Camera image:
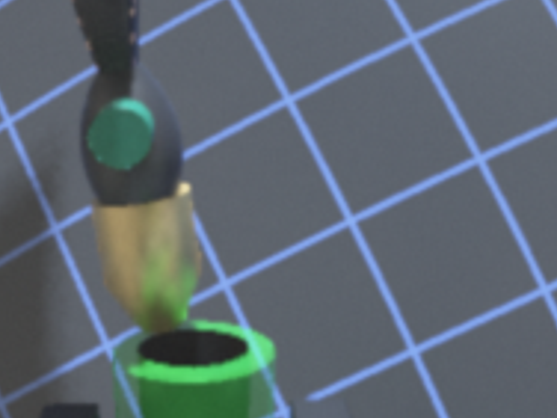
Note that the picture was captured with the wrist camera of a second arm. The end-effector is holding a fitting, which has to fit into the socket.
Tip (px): [160, 325]

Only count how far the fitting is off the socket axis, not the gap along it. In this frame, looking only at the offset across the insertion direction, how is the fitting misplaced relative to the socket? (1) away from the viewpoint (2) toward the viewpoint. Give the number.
1

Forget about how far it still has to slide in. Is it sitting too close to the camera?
No
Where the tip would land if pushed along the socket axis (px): [161, 332]
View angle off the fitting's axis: 71 deg

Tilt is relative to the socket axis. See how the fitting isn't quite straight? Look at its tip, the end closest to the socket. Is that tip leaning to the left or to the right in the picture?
Right

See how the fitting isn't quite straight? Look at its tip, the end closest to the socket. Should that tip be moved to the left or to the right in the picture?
Left
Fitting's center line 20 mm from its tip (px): [129, 132]
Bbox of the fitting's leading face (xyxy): [138, 317, 183, 333]
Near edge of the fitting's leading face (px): [160, 332]
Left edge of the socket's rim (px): [136, 349]
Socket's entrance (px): [193, 347]
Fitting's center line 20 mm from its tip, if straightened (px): [154, 130]

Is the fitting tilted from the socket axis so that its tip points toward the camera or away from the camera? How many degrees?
0 deg
